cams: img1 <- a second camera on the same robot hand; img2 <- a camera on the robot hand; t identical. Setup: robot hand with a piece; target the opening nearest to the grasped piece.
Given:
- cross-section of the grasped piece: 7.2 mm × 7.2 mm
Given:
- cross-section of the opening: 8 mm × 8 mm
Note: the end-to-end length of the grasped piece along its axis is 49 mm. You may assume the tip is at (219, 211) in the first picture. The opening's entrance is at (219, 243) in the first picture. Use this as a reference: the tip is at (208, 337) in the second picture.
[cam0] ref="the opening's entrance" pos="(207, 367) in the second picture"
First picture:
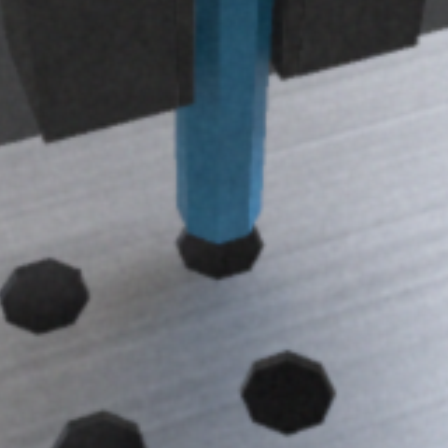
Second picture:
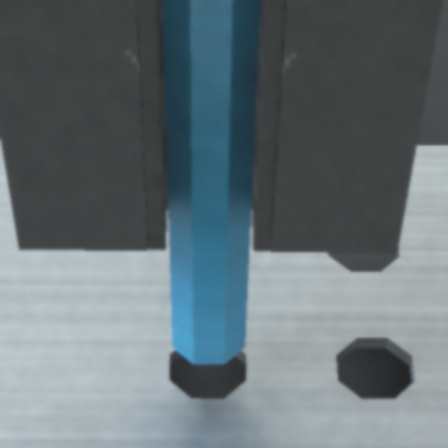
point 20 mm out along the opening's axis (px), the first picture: (221, 102)
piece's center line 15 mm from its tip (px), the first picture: (220, 102)
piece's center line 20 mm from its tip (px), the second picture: (210, 193)
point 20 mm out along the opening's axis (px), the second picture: (208, 232)
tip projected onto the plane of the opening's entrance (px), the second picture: (208, 367)
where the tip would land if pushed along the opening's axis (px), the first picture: (218, 243)
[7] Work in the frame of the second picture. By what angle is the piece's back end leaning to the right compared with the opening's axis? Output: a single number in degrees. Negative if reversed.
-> 0
